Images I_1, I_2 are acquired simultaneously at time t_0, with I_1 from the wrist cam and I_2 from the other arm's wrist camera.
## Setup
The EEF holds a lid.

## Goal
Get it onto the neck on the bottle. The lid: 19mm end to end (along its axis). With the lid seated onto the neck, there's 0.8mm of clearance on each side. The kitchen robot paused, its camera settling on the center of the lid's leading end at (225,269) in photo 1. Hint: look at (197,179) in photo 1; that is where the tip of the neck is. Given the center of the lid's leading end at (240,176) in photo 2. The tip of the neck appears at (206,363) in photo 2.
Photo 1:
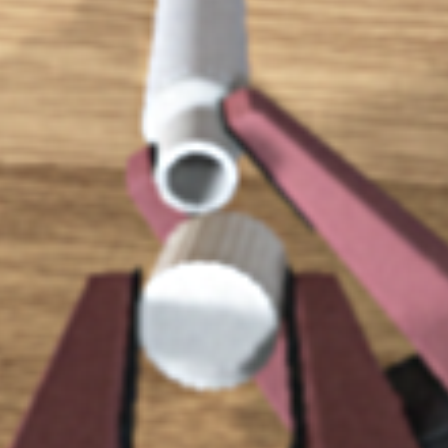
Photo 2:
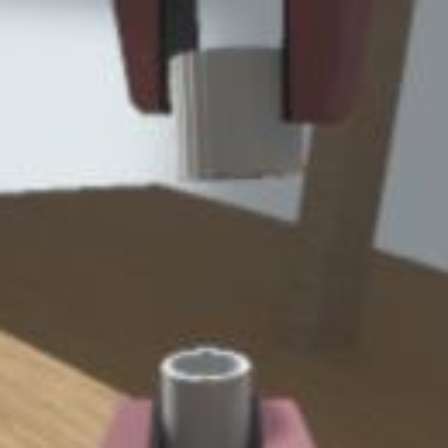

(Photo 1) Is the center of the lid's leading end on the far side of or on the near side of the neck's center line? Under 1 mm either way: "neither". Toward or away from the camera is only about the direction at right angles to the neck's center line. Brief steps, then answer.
Photo 1: leading end at (225,269), neck at (197,179)
Photo 2: leading end at (240,176), neck at (206,363)
Let g be the gap along the axis, d the offset away from photo 1's camera, and s the offset to the right in photo 1
s ≈ 4.9 mm
In photo 1 it looks 13.9 mm out along the axis: 0.51 g + 0.86 d - 0.02 s = 13.9
In photo 2 it looks 29.2 mm out along the axis: 0.94 g - 0.28 d - 0.19 s = 29.2
Solving: g = 31.4 mm, d = -2.3 mm
Final answer: near side
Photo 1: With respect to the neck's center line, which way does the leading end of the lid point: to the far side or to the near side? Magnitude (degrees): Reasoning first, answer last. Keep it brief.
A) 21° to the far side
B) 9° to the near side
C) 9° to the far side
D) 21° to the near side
Leading end at (225,269)
10 mm back along its center line: (216,299)
If it were straight, that would be at (226,308)
The difference has a component of 8.0 px to the near side
At about 5.38 px/mm, that's 8.0 / 5.38 = 1.5 mm
Its rear end leans asin(1.5 / 10) = 9° that way, so its leading end points to the far side
Final answer: C
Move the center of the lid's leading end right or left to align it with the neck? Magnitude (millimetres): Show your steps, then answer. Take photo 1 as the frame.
Leading end at (225,269), neck at (197,179)
Gap along the axis ≈ 31.4 mm
Pushed straight on, it lands at (224,168)
Its miss has a component of 27.2 px right
Scale that way ≈ 5.56 px/mm
Offset = 27.2 / 5.56 = 4.9 mm
Final answer: 4.9 mm left
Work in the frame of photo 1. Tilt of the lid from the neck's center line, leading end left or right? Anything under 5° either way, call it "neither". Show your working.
Leading end at (225,269)
10 mm back along its center line: (216,299)
If it were straight, that would be at (226,308)
The difference has a component of 10.3 px left
At about 6.76 px/mm, that's 10.3 / 6.76 = 1.5 mm
Its rear end leans asin(1.5 / 10) = 9° that way, so its leading end points right
Final answer: right
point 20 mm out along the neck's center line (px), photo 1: (195,241)
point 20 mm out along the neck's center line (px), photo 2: (205,246)
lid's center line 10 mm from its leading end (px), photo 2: (237,113)
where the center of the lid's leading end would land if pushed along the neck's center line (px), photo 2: (238,365)
